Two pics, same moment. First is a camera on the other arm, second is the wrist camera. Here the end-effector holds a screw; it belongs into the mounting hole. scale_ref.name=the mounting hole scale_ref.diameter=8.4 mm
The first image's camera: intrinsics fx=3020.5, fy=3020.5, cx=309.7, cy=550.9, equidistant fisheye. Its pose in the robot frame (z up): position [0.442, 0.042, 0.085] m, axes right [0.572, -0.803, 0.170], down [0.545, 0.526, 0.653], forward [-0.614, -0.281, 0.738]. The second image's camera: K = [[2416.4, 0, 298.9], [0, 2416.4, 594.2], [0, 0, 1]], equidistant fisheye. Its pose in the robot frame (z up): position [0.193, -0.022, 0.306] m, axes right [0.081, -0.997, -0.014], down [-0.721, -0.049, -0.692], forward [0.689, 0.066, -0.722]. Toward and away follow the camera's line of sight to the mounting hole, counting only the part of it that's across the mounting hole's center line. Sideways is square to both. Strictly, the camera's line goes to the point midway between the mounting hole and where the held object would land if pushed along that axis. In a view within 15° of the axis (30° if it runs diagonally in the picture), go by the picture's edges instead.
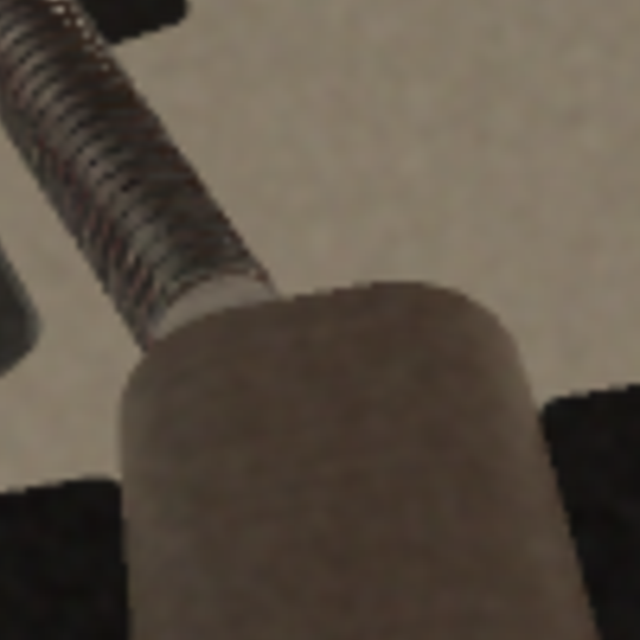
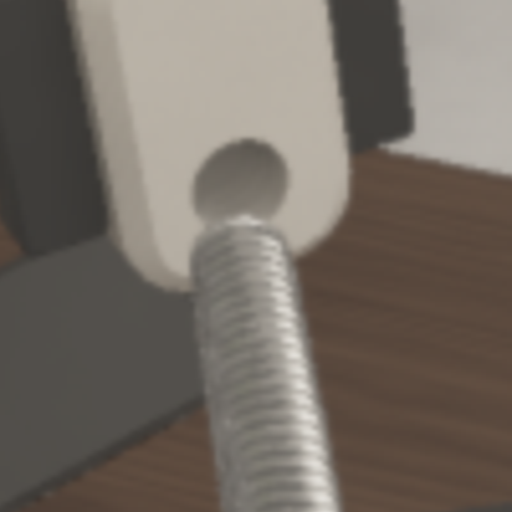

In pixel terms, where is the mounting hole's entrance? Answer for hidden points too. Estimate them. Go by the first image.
(322, 429)
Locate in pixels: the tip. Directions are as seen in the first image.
(217, 332)
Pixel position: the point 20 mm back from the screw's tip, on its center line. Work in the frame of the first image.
(87, 134)
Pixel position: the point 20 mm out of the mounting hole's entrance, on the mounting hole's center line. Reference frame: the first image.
(287, 223)
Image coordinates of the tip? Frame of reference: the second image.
(239, 255)
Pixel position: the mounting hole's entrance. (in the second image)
(240, 187)
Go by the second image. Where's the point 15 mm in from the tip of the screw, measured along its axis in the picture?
(260, 380)
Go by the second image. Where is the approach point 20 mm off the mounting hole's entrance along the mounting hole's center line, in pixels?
(341, 292)
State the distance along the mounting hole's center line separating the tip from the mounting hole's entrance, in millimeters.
11
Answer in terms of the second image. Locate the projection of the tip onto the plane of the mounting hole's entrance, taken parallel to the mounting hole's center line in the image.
(186, 197)
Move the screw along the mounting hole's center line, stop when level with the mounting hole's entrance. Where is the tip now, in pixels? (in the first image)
(233, 454)
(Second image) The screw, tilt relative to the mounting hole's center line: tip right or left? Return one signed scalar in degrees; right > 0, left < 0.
+18.8
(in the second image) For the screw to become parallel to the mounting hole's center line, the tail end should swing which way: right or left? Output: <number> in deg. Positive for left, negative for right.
-18.8
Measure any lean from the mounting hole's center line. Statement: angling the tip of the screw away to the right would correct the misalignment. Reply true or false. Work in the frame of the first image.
false
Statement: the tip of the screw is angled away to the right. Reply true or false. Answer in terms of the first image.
true
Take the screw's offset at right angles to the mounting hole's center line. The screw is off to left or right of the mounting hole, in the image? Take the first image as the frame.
Left
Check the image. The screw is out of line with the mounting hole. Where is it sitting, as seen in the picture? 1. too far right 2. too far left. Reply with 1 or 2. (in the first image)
2
